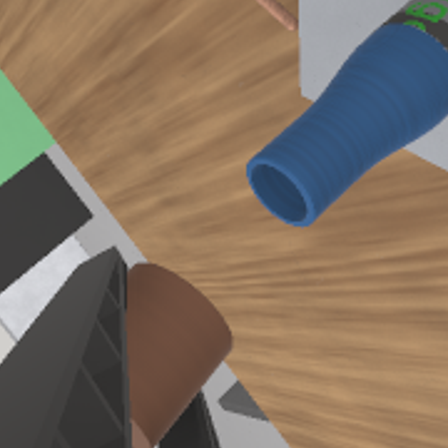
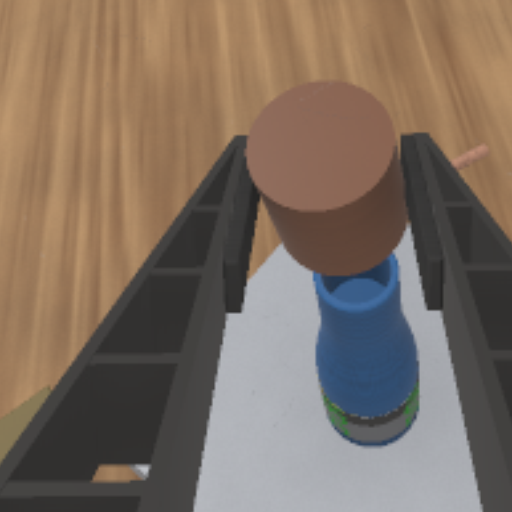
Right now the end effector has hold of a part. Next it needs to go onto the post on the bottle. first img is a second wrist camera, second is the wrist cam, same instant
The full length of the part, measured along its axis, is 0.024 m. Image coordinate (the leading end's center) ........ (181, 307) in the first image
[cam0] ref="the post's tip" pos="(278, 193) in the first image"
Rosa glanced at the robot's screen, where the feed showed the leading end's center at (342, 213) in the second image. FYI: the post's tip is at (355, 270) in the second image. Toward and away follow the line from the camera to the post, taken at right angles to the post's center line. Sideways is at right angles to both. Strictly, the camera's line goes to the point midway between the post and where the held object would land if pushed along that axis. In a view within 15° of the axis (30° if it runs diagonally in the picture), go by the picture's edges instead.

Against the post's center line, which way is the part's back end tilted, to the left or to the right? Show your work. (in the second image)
Leading end at (342, 213)
20 mm back along its center line: (324, 156)
If it were straight, that would be at (333, 145)
The difference has a component of 10.5 px to the left
At about 6.09 px/mm, that's 10.5 / 6.09 = 1.7 mm
Its back end leans asin(1.7 / 20) = 5° that way, so its leading end points to the right
Answer: Left

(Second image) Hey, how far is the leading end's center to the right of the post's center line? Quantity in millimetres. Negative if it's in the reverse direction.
-1.2

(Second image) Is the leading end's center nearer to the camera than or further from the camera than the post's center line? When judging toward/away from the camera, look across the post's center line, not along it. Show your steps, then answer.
The second image: leading end at (342, 213), post at (355, 270)
The first image: leading end at (181, 307), post at (278, 193)
Let g be the gap along the axis, d the offset away from the second image's camera, and s the offset to the right in the second image
s ≈ -1.2 mm
In the second image it looks 10.2 mm out along the axis: 0.5 g + 0.87 d + 0.01 s = 10.2
In the first image it looks 27.8 mm out along the axis: 0.88 g + 0.45 d - 0.14 s = 27.8
Solving: g = 36.0 mm, d = -8.9 mm
Answer: Nearer

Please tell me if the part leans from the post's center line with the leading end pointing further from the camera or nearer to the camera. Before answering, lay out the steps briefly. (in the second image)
Leading end at (342, 213)
20 mm back along its center line: (324, 156)
If it were straight, that would be at (333, 145)
The difference has a component of 9.3 px nearer to the camera
At about 4.9 px/mm, that's 9.3 / 4.9 = 1.9 mm
Its back end leans asin(1.9 / 20) = 5° that way, so its leading end points further from the camera
Answer: Further
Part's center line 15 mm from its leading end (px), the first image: (131, 367)
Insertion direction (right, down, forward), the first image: [0.72, -0.60, 0.34]
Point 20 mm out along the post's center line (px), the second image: (349, 219)
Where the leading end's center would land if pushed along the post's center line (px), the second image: (355, 308)
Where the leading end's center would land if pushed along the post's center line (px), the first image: (304, 194)

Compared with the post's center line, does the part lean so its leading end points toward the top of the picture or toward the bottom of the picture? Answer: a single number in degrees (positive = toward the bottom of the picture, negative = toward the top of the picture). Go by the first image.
-6

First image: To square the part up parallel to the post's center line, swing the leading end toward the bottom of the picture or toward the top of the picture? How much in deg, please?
Down, 6°
